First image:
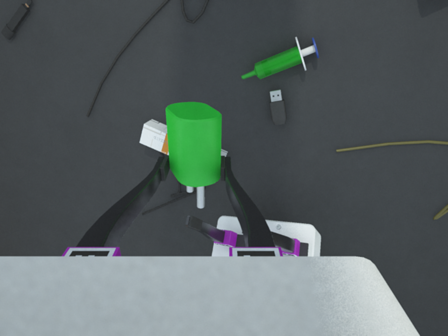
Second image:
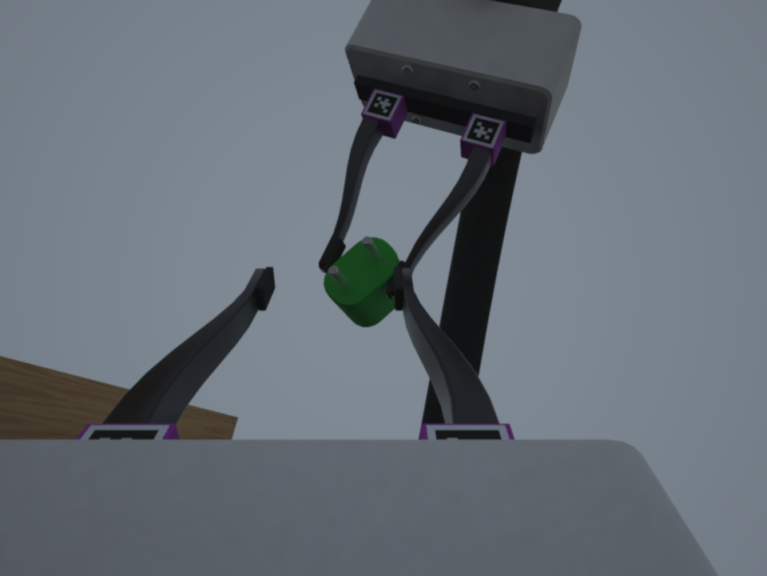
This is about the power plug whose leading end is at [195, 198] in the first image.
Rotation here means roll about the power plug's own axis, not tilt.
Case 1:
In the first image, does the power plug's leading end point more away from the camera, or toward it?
away
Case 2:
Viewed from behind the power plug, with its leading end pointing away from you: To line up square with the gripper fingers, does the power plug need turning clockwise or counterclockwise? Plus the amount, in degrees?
25° clockwise
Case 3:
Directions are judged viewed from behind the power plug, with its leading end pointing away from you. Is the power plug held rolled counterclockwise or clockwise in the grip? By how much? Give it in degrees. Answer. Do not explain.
25° counterclockwise
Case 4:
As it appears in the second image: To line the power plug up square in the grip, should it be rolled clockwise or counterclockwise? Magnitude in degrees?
25° counterclockwise
